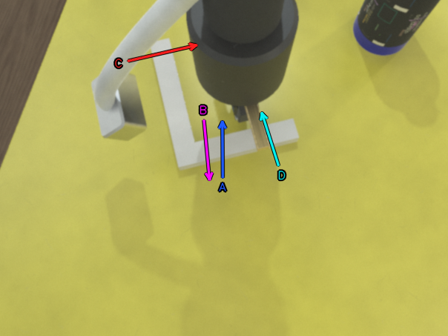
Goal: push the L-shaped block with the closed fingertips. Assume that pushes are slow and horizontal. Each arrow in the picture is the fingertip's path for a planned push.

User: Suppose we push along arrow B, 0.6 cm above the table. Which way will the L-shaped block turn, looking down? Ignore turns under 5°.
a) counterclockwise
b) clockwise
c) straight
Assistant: c

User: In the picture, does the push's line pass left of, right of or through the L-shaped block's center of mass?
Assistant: Through it

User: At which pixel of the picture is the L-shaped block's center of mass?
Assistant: (204, 118)

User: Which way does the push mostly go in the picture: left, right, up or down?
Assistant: down

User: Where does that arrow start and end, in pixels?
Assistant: From (203, 120) to (209, 179)
